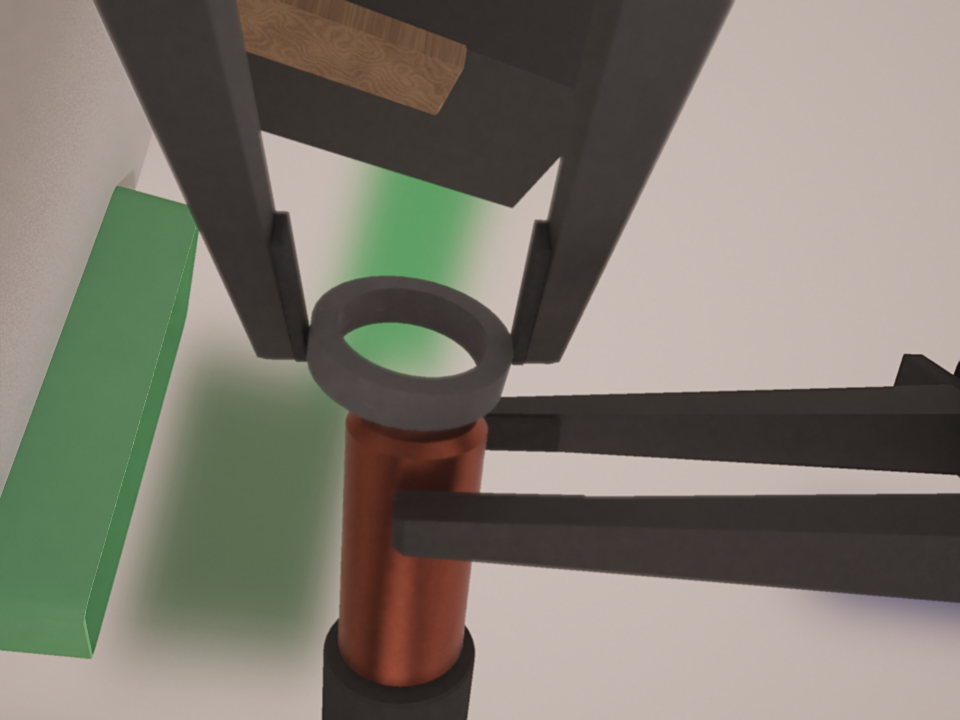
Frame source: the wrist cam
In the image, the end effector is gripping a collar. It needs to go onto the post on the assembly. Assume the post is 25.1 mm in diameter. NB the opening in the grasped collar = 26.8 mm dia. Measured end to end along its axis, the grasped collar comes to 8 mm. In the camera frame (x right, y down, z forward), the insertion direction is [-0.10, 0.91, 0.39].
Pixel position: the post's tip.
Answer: (417, 412)
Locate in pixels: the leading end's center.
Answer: (407, 365)
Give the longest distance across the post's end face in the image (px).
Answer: 120 px
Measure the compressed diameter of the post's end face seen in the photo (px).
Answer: 55 px
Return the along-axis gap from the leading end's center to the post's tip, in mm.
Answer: 6 mm
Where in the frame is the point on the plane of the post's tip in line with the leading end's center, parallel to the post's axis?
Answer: (405, 392)
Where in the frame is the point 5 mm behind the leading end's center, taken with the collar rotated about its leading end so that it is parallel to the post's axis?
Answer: (409, 339)
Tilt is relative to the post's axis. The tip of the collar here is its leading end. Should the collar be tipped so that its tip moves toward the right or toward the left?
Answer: Its tip should move toward the right.
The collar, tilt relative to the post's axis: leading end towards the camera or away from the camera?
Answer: away
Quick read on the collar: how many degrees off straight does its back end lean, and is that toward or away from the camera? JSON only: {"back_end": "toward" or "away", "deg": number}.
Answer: {"back_end": "toward", "deg": 12}
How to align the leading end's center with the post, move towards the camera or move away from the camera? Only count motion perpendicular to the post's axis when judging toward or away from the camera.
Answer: towards
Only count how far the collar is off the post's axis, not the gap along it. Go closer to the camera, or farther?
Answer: Closer.
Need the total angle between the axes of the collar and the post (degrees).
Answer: 14°
